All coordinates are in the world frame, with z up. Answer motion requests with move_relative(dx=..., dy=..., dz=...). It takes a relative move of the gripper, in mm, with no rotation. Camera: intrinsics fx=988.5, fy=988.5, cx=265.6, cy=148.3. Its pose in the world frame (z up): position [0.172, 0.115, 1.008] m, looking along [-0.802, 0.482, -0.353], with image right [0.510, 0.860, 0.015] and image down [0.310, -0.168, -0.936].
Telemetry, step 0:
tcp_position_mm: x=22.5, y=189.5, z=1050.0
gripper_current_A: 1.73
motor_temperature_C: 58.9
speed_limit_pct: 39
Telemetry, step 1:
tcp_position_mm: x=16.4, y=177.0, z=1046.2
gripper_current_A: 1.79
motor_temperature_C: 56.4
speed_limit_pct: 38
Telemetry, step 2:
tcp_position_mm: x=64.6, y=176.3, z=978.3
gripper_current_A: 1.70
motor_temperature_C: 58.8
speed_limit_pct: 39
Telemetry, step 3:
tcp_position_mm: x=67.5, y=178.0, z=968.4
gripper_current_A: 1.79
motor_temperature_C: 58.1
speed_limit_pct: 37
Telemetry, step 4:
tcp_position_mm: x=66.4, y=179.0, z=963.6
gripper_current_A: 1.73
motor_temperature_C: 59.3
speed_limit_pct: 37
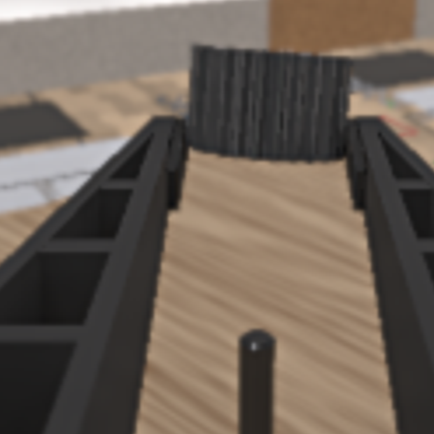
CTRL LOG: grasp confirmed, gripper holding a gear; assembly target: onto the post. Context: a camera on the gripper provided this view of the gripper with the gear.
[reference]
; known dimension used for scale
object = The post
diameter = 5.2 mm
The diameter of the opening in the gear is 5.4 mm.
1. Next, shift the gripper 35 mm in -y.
move_relative(dx=0.0, dy=-35.0, dz=0.0)
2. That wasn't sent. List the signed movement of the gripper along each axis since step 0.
x=43.9, y=-10.5, z=-86.4
